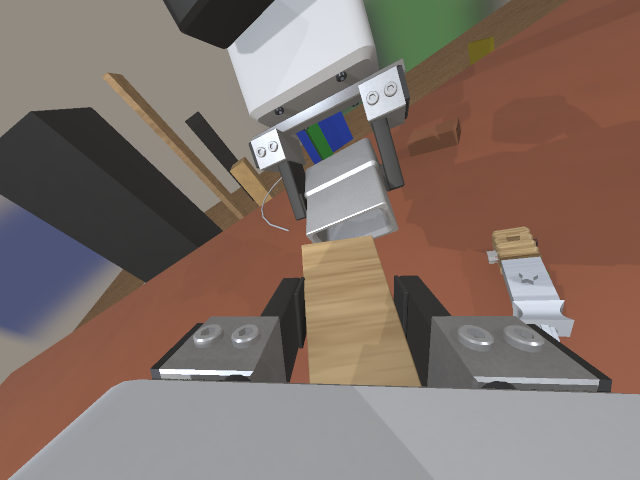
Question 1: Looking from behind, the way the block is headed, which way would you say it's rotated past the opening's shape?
Clockwise.

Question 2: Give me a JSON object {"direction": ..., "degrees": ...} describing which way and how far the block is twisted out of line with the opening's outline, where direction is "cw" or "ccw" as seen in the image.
{"direction": "cw", "degrees": 24.6}

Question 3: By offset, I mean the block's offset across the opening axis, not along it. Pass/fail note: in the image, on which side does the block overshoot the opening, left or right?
Left

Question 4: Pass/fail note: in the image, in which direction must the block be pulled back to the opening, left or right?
Right

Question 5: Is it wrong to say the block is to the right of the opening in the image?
Yes

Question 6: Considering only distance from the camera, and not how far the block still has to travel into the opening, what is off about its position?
It is too close to the camera

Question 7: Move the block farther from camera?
Yes

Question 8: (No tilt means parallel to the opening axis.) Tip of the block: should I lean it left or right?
Right.
